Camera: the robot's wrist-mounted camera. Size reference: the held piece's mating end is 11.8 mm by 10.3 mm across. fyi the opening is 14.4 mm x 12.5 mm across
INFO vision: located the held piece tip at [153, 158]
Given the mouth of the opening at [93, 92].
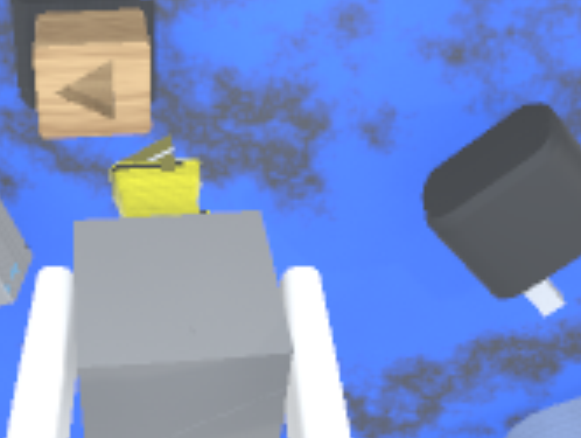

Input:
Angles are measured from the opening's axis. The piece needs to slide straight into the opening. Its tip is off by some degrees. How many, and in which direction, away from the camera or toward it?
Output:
8 degrees, toward the camera.

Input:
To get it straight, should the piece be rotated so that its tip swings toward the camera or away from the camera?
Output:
Away from the camera

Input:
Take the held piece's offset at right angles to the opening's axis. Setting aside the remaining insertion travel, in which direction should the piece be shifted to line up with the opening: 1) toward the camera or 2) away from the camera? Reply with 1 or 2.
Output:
1

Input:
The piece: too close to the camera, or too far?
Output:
Too far

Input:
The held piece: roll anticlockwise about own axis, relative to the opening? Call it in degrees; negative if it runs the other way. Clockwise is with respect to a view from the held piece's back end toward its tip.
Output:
0

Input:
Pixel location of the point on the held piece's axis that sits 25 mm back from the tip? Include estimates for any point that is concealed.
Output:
[164, 246]

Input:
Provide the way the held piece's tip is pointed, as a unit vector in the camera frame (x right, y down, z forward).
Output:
[-0.10, -0.62, 0.78]

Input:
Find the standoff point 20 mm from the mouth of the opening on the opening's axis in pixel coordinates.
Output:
[96, 139]

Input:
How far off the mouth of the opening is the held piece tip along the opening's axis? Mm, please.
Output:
20.9 mm

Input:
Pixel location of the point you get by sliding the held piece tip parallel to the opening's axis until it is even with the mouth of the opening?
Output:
[145, 108]

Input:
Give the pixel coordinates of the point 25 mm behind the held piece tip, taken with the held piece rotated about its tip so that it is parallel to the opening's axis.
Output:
[164, 232]
